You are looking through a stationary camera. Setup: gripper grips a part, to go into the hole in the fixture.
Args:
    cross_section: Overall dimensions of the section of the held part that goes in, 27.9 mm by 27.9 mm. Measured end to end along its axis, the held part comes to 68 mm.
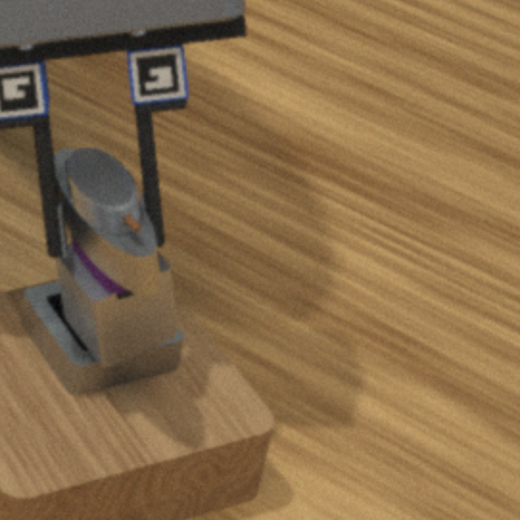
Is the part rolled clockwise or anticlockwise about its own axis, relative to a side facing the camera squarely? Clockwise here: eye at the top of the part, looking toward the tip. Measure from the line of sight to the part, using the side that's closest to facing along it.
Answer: anticlockwise
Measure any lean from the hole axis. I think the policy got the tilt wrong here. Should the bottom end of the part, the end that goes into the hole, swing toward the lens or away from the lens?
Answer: toward
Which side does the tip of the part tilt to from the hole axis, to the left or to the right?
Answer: right
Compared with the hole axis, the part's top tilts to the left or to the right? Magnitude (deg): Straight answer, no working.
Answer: left, 11°
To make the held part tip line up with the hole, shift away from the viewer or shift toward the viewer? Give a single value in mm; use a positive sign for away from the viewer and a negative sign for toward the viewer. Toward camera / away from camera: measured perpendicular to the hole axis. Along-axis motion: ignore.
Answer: 10.3
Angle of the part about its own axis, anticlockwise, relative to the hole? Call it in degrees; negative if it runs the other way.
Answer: 1
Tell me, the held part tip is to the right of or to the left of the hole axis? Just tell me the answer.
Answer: right
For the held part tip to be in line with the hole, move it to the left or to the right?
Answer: left
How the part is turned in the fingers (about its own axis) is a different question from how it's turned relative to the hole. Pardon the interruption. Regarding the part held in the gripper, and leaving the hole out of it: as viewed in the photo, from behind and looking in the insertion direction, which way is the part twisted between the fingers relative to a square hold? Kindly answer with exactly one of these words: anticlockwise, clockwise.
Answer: anticlockwise
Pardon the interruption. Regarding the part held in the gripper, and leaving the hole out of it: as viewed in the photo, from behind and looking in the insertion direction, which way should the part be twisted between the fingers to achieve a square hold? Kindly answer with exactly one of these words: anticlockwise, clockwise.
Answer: clockwise
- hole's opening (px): (103, 314)
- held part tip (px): (121, 327)
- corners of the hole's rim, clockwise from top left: (46, 297), (120, 279), (160, 331), (84, 350)
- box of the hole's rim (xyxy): [46, 279, 160, 350]
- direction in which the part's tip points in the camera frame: [0.21, 0.71, 0.67]
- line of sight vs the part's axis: 44°
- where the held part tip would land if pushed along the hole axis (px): (119, 337)
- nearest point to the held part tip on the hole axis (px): (104, 304)
